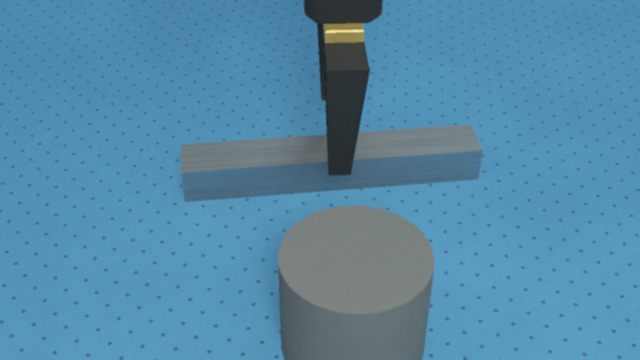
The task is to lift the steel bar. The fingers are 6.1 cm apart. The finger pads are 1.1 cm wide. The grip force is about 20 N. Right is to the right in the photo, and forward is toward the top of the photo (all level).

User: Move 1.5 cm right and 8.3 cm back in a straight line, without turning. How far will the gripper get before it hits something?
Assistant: About 4.0 cm
